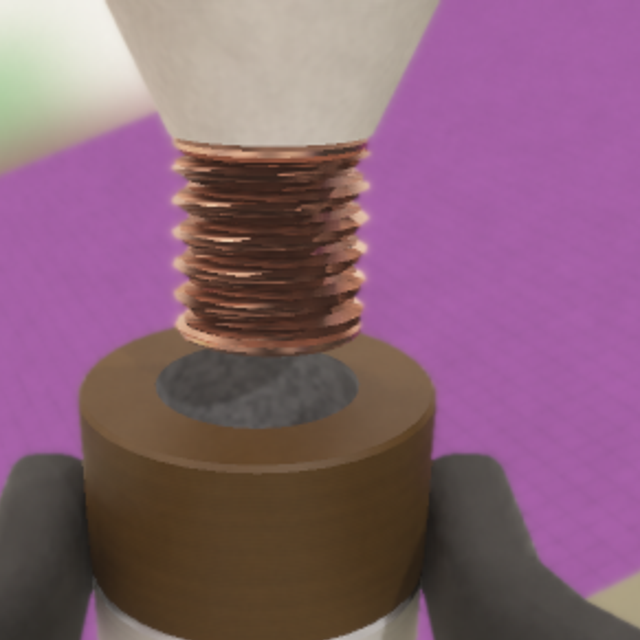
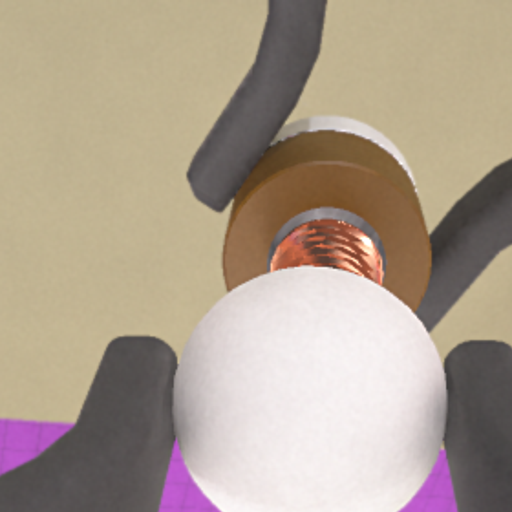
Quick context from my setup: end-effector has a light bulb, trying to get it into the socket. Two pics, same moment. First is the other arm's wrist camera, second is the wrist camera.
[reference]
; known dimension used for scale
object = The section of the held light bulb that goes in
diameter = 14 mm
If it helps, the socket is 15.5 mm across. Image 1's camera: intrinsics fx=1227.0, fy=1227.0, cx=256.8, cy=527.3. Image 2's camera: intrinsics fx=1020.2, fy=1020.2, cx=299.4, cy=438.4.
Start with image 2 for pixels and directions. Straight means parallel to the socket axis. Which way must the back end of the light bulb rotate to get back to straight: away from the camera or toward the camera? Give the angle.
Toward the camera, 5.0°
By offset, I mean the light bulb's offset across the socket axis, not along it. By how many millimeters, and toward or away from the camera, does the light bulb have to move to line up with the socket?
1.6 mm away from the camera.
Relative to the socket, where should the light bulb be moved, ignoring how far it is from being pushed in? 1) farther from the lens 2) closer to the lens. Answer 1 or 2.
1
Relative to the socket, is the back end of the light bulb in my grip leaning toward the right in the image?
No
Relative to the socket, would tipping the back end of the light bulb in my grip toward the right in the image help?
Yes
